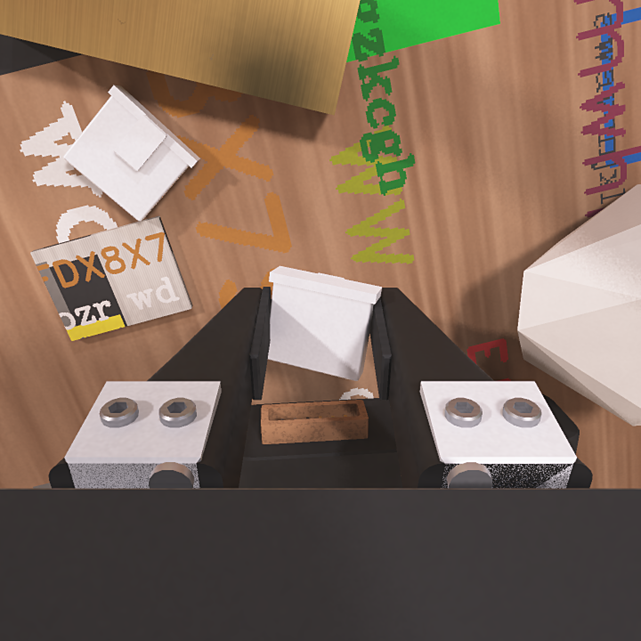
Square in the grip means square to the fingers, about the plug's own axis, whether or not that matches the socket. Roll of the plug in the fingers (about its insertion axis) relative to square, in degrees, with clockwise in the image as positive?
16°
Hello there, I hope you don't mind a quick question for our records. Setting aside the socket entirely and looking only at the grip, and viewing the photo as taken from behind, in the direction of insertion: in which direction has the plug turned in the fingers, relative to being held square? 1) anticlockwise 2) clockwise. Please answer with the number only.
2
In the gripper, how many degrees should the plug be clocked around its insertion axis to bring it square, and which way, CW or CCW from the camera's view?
16° CCW
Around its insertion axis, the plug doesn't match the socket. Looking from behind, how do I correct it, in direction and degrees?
Counter-clockwise by 21°
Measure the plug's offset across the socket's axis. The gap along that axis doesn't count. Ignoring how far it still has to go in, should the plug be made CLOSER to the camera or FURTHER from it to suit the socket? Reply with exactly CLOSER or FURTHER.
FURTHER
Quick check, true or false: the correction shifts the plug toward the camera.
False
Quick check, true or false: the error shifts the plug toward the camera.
True
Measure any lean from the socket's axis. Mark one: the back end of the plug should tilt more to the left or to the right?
left
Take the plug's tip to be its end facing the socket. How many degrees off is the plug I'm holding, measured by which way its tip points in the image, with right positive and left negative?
-8°
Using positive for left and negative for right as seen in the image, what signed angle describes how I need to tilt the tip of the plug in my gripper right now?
-8°
